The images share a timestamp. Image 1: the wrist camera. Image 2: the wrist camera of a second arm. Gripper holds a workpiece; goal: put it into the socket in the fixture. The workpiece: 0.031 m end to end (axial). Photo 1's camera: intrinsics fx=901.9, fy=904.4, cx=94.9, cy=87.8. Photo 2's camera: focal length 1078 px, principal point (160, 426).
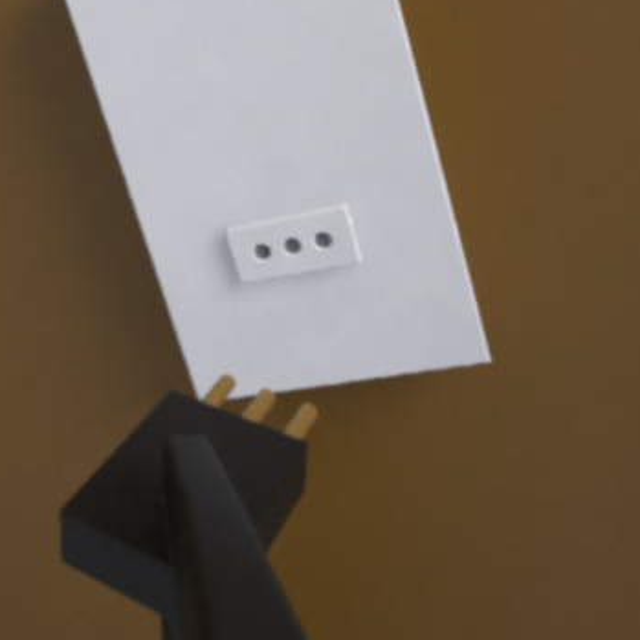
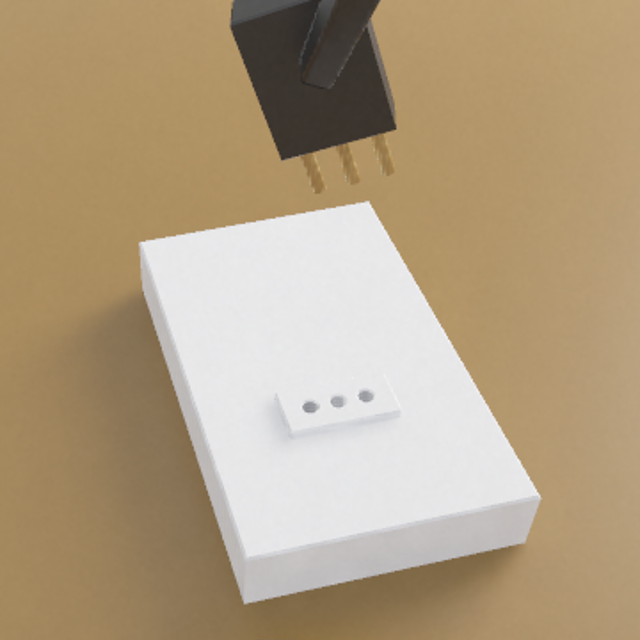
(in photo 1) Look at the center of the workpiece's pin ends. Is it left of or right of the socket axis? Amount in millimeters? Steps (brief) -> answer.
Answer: Tip at (267, 395), socket at (291, 246)
Gap along the axis ≈ 44.8 mm
Pushed straight in, it lands at (284, 233)
Its miss has a component of 8.4 px left
Scale that way ≈ 6.27 px/mm
Offset = 8.4 / 6.27 = 1.3 mm
Answer: left, 1.3 mm
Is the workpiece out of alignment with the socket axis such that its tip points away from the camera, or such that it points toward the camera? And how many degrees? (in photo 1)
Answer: toward, 2°
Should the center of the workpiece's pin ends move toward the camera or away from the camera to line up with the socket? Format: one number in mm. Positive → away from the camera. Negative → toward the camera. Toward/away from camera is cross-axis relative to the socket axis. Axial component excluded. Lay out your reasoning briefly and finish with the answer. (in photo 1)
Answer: Photo 1: tip at (267, 395), socket at (291, 246)
Photo 2: tip at (353, 180), socket at (338, 400)
Let g be the gap along the axis, d the offset away from photo 1's camera, and s the offset to the right in photo 1
s ≈ -1.3 mm
In photo 1 it looks 17.5 mm out along the axis: 0.43 g + 0.9 d + 0.01 s = 17.5
In photo 2 it looks 32.1 mm out along the axis: 0.68 g - 0.73 d + 0.05 s = 32.1
Solving: g = 45.1 mm, d = -2.1 mm
Answer: +2.1
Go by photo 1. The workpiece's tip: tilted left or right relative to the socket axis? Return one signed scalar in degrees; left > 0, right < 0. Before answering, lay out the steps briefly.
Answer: Tip at (267, 395)
30 mm back along its center line: (135, 570)
If it were straight, that would be at (246, 601)
The difference has a component of 116.2 px left
At about 11.46 px/mm, that's 116.2 / 11.46 = 10.1 mm
Its rear end leans asin(10.1 / 30) = 20° that way, so its tip points right
Answer: -20
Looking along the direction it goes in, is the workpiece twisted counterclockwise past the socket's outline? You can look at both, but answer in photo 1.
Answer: No.
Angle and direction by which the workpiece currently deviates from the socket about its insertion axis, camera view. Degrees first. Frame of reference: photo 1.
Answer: 19° clockwise
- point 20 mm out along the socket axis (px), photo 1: (286, 308)
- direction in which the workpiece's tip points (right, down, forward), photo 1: [0.55, -0.26, 0.79]
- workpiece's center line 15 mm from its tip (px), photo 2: (325, 94)
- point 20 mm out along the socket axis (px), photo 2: (347, 316)
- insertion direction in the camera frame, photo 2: [0.04, 0.66, 0.75]
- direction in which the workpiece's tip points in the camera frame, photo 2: [0.38, 0.62, 0.69]
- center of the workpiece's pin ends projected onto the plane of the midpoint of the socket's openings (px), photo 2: (330, 391)
